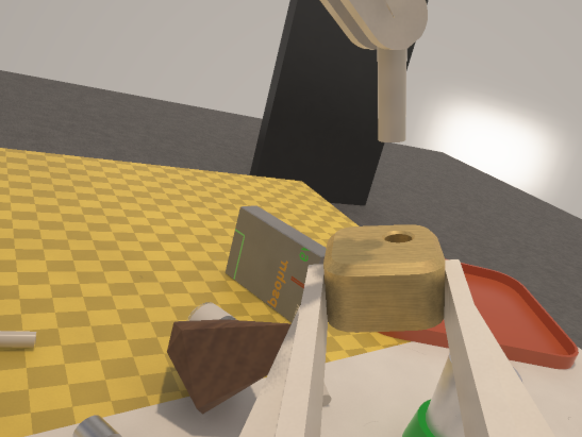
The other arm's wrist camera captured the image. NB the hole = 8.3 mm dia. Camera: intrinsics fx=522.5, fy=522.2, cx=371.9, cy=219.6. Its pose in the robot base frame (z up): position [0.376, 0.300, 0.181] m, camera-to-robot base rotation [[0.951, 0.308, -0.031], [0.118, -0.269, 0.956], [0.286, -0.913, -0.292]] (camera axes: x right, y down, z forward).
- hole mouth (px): (398, 236)
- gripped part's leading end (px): (392, 139)
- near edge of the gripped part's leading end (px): (392, 142)
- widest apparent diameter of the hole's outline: 28 px
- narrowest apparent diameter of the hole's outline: 10 px
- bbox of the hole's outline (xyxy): [384, 231, 412, 241]
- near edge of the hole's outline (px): (398, 241)
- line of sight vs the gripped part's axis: 78.2 deg

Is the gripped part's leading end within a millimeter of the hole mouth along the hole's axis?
no
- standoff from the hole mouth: 29.6 mm
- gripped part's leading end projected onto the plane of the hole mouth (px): (394, 239)
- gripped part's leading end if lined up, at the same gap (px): (396, 138)
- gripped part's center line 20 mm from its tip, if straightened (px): (390, 64)

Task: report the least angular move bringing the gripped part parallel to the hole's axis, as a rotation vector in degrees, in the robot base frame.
[-1, -1, 0]

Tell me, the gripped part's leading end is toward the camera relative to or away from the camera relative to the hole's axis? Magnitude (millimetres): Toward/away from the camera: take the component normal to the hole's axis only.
toward, 2.0 mm

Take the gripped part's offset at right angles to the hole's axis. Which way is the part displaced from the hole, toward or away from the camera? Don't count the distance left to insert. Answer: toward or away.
toward

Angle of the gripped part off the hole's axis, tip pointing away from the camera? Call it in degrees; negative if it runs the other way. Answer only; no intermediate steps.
0.9

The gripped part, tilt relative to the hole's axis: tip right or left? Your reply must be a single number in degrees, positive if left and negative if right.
1.1

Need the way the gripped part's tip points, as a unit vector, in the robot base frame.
[0.29, 0.09, -0.95]

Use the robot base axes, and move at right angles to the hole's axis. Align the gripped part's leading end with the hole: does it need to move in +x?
yes

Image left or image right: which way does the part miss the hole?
Image left

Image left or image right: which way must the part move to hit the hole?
Image right
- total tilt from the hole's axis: 1.4 deg
